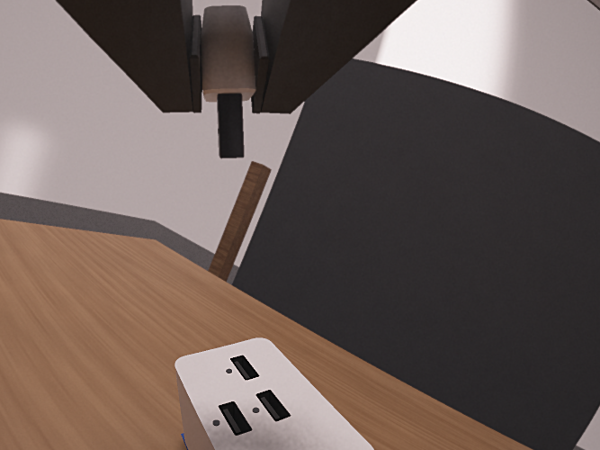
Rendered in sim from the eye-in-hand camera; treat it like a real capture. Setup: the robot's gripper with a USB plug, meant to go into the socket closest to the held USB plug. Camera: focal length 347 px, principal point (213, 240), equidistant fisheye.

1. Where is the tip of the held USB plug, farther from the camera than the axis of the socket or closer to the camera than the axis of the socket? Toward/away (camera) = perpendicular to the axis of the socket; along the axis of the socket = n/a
farther
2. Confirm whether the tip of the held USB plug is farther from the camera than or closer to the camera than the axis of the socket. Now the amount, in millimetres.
2.8 mm farther
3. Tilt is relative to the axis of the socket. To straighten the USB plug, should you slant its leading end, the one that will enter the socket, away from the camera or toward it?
away
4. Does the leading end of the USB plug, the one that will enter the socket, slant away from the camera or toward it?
toward
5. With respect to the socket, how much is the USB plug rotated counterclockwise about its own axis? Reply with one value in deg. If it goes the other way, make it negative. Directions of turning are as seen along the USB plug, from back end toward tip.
-21
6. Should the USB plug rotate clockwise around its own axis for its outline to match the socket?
no
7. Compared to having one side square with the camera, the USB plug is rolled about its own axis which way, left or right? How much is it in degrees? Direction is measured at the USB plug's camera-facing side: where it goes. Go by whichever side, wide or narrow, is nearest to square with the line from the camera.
3 deg right
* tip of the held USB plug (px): (230, 157)
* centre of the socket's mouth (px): (234, 417)
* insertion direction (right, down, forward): [0.03, 0.95, 0.32]
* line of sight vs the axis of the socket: 42 deg
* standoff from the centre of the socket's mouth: 67.4 mm
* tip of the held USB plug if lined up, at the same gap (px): (232, 158)
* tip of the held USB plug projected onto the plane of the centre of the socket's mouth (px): (233, 410)
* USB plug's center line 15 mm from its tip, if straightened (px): (228, 82)
